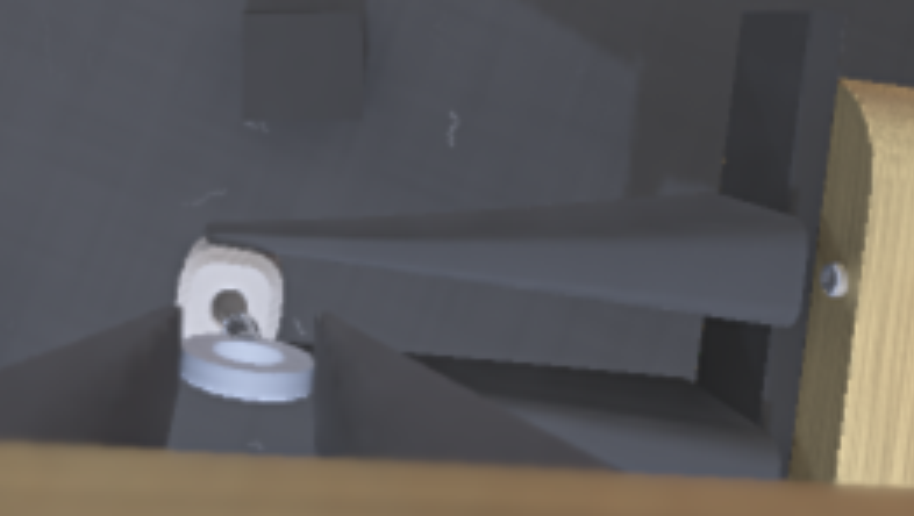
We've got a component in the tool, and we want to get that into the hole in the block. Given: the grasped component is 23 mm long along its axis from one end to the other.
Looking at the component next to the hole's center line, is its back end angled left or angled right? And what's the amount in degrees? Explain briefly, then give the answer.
Tip at x=239, y=331
20 mm back along its center line: x=248, y=377
If it were straight, that would be at x=233, y=377
The difference has a component of 14.8 px right
At about 9.01 px/mm, that's 14.8 / 9.01 = 1.6 mm
Its back end leans asin(1.6 / 20) = 5° that way, so its tip points left
Answer: Right, 5 degrees
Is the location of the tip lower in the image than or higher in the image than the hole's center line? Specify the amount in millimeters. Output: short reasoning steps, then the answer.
Tip at x=239, y=331, hole at x=229, y=307
Gap along the axis ≈ 27.8 mm
Pushed straight in, it lands at x=245, y=284
Its miss has a component of 23.3 px up in the image
Scale that way ≈ 6.58 px/mm
Offset = 23.3 / 6.58 = 3.5 mm
Answer: Higher, 3.5 mm
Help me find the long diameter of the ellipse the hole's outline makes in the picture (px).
37 px
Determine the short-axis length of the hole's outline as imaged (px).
36 px
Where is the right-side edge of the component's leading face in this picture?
x=258, y=331
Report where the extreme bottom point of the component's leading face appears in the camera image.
x=239, y=350
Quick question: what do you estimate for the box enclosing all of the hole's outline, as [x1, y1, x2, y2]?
[210, 289, 247, 326]
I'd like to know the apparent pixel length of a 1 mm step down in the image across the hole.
6.6
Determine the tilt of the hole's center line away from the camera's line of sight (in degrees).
13 degrees
